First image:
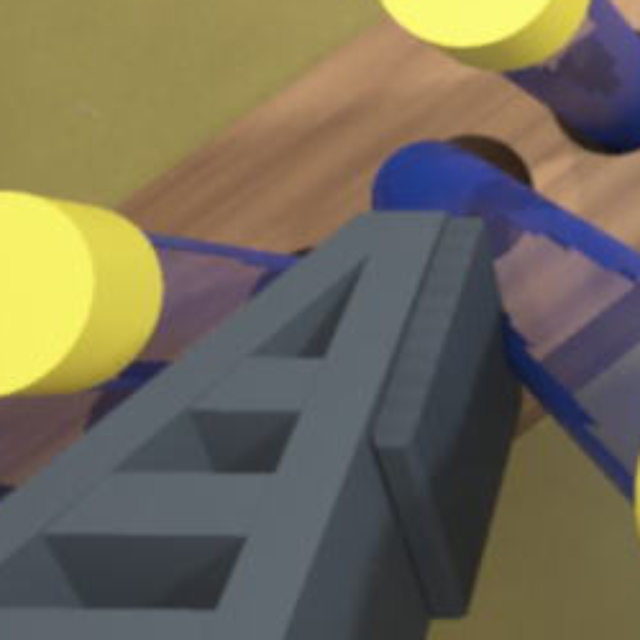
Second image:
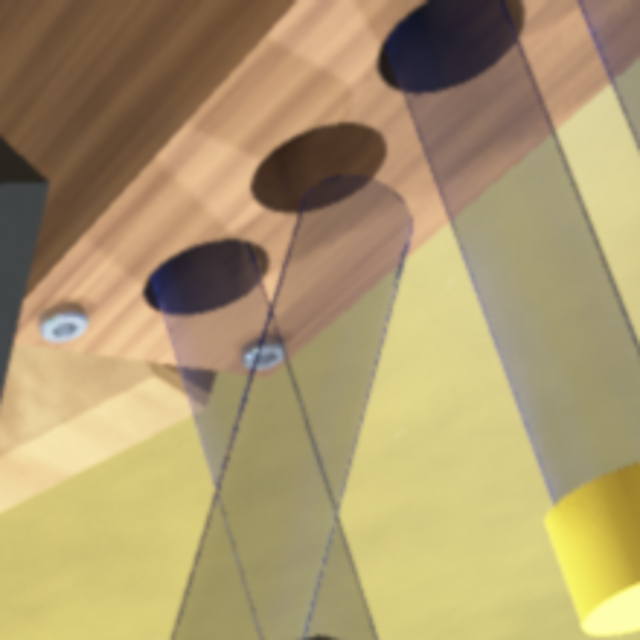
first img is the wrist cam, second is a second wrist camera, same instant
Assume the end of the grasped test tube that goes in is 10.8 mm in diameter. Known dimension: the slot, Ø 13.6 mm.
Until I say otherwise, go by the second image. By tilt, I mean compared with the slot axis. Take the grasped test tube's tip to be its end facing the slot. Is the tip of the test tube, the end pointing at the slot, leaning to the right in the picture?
Yes

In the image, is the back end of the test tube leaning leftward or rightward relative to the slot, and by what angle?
Leftward, 27°

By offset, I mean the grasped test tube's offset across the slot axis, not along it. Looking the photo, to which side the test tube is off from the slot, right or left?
Right

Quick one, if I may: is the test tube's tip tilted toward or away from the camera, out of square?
Away

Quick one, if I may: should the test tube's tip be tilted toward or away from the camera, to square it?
Toward
